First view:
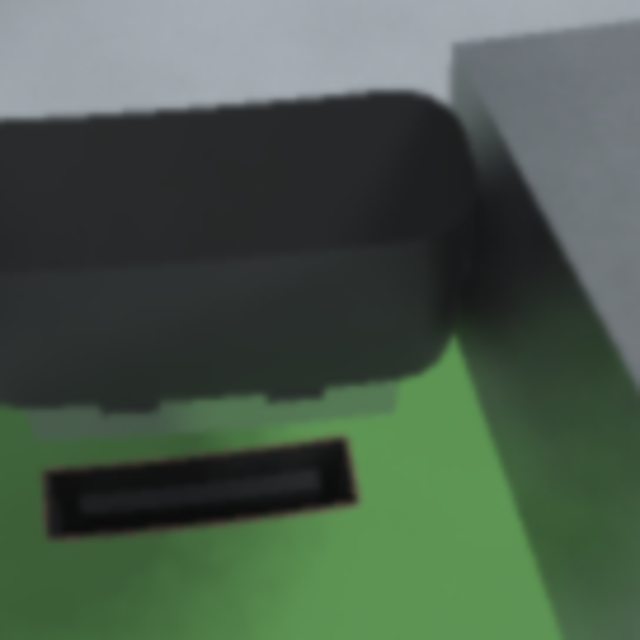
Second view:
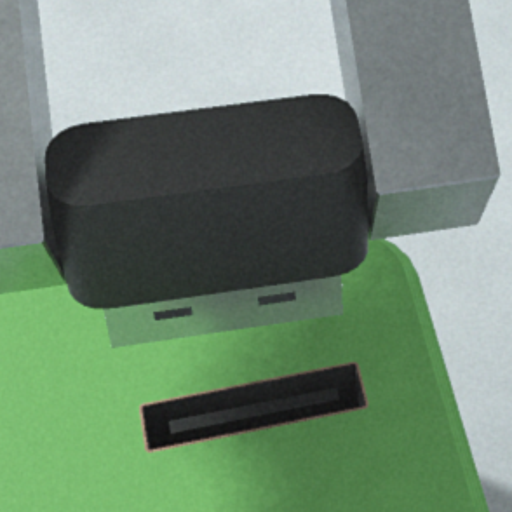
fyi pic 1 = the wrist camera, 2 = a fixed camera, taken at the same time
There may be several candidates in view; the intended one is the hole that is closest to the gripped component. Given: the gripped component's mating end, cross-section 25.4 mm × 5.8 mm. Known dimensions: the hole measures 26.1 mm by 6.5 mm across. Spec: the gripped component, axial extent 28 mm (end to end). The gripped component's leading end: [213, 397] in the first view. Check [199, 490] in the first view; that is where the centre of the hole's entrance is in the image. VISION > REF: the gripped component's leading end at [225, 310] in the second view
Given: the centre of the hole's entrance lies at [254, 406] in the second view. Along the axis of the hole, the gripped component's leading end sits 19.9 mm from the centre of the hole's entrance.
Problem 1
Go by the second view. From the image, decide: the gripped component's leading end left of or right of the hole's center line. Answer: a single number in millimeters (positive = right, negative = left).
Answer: -1.7

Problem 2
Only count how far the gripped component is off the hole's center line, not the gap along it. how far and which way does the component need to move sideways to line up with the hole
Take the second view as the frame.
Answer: 1.7 mm right

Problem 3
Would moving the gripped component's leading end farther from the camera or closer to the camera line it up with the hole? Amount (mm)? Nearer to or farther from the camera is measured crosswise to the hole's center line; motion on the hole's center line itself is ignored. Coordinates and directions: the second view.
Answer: Farther, 0.7 mm

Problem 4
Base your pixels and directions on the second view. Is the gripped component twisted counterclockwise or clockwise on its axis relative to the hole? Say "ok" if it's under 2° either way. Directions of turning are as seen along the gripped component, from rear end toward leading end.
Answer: Clockwise

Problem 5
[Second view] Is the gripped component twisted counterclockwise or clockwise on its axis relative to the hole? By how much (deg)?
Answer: Clockwise, 3°

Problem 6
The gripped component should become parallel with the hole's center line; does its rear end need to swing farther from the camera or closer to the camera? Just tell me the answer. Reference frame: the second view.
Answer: Farther

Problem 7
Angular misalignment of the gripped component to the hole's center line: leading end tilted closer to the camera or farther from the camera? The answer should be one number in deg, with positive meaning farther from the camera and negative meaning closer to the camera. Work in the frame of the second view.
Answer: 3
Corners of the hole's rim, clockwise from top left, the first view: [44, 470], [345, 436], [358, 503], [48, 539]
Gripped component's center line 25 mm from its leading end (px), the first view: [196, 211]
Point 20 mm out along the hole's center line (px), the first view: [190, 407]
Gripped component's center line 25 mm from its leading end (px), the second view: [207, 167]
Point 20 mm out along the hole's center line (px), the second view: [240, 302]
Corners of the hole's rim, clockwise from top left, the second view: [141, 406], [355, 363], [366, 406], [148, 451]
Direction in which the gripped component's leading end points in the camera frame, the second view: [-0.03, 0.66, 0.75]
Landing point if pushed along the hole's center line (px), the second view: [240, 413]
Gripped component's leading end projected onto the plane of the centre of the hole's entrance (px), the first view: [218, 481]

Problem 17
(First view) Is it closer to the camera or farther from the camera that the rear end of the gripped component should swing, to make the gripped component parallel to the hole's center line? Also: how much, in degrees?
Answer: Closer, 3°

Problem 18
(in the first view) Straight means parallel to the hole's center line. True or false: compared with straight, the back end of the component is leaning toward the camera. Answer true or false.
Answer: false
